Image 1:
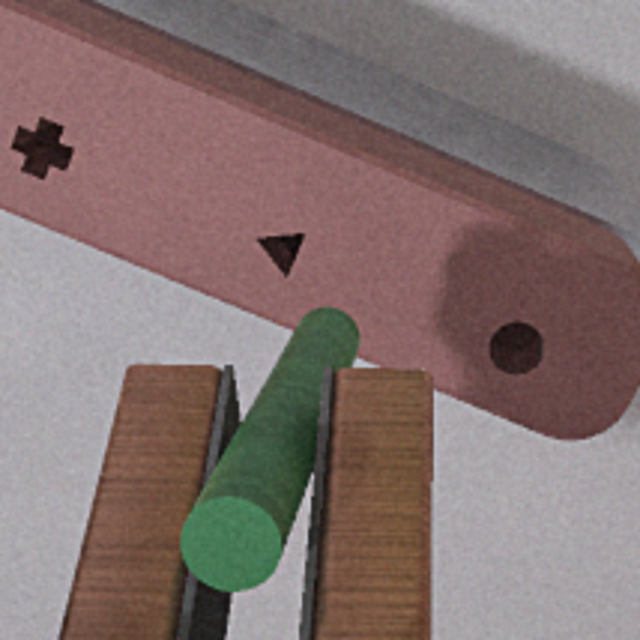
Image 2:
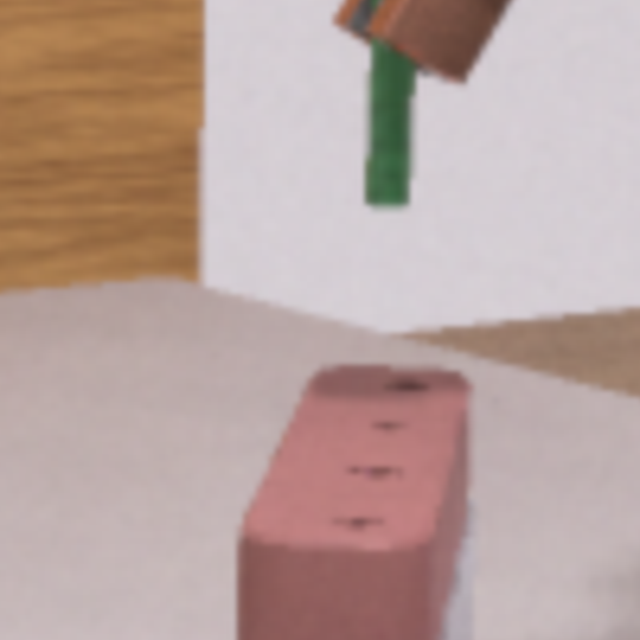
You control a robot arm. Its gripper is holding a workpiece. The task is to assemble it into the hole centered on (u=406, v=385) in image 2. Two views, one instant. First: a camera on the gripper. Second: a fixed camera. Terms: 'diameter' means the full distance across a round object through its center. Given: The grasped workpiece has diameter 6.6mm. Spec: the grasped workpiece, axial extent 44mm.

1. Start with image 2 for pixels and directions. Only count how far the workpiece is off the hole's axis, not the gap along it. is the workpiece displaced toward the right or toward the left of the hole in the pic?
toward the left

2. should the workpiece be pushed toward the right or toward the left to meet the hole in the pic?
toward the right

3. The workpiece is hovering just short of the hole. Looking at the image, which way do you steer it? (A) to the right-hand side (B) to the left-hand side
A

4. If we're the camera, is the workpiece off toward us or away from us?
toward us

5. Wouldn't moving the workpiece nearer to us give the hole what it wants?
No

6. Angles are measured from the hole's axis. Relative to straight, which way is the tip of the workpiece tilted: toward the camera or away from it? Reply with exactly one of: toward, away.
away

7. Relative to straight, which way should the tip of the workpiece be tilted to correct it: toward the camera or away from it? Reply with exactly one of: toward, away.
toward
